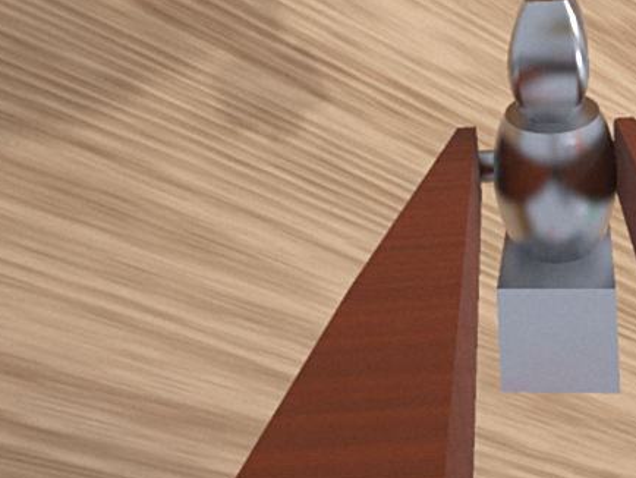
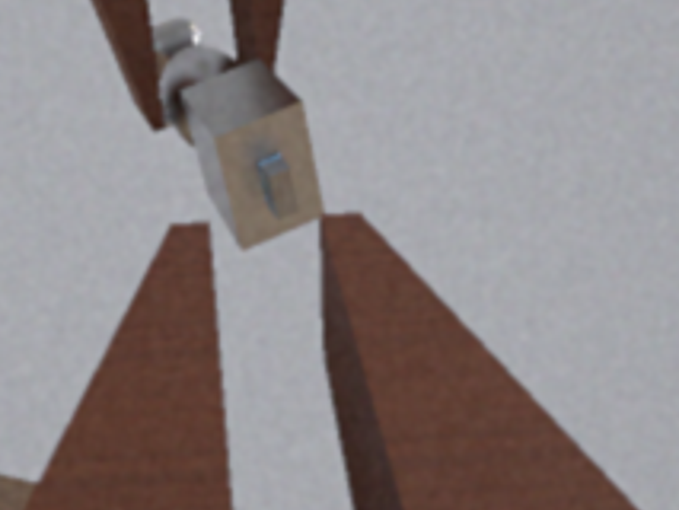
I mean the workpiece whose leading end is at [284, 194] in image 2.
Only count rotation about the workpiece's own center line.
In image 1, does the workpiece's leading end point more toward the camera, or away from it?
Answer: away
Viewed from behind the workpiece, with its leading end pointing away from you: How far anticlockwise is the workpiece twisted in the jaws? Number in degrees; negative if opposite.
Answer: -6
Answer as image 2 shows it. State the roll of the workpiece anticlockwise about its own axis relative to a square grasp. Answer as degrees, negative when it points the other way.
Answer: 6
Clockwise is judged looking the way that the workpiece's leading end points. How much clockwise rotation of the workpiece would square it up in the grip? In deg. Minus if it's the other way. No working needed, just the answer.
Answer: -6
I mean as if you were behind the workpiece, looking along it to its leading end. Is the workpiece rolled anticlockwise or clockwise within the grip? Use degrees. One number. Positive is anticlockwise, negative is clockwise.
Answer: -6
